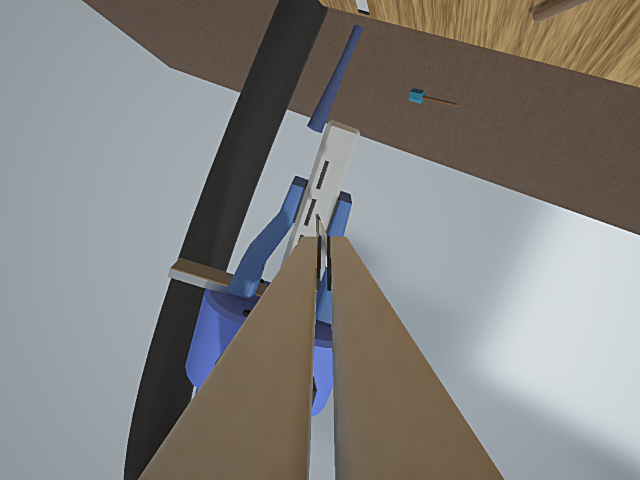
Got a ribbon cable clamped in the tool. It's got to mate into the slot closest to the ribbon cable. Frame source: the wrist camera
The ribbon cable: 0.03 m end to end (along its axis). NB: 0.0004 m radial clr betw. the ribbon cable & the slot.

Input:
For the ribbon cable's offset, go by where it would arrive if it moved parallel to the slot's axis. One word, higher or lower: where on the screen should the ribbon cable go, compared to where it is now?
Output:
higher
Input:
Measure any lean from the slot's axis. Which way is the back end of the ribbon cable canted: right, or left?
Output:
It's canted right.
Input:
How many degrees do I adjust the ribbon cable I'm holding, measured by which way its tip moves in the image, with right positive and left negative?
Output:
8.1°
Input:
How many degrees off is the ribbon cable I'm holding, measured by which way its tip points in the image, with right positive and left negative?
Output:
-8.1°
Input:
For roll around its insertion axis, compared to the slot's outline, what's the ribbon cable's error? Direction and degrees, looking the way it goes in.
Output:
Counterclockwise 20.3°
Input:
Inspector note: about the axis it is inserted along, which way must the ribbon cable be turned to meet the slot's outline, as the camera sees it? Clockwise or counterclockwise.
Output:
clockwise
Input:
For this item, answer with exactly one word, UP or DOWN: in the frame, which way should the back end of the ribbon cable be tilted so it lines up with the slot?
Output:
UP
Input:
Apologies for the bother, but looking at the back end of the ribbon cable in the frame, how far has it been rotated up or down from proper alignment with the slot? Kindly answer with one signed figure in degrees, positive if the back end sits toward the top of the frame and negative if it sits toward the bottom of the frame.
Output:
-2.5°
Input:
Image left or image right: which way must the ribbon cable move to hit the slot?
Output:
Image left
